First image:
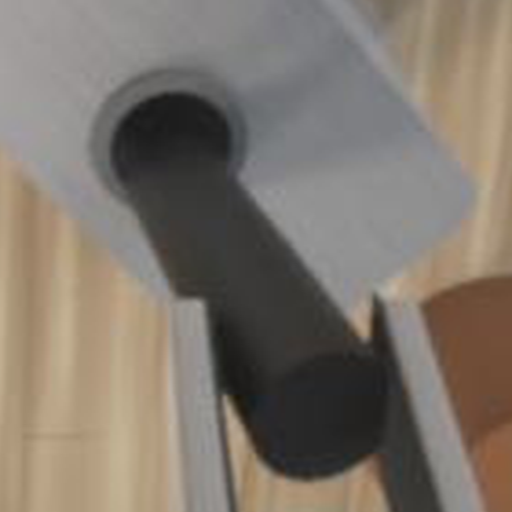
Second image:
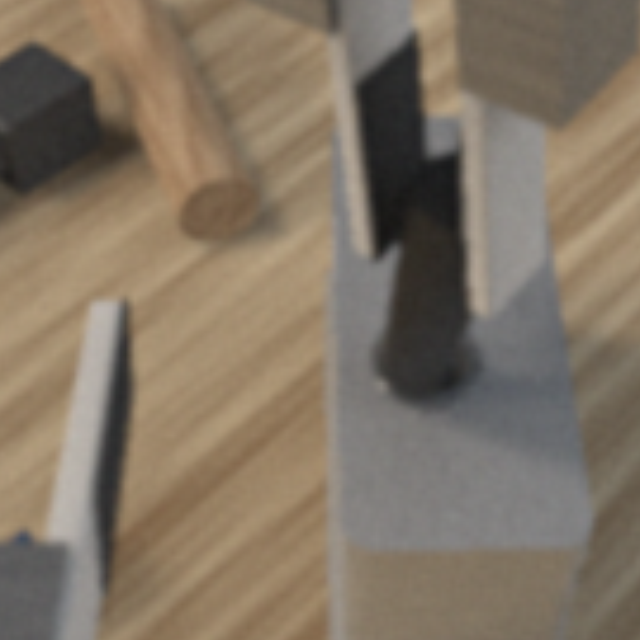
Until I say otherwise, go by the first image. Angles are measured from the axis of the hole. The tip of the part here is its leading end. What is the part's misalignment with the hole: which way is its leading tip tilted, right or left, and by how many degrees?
Left, 7 degrees
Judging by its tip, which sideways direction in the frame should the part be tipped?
Right
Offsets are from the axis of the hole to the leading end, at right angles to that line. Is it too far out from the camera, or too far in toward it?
Too far out from the camera, 3.4 mm.
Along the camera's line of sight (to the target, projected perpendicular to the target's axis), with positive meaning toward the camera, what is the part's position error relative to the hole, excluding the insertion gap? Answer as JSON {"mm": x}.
{"mm": -3.4}
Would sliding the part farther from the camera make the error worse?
Yes
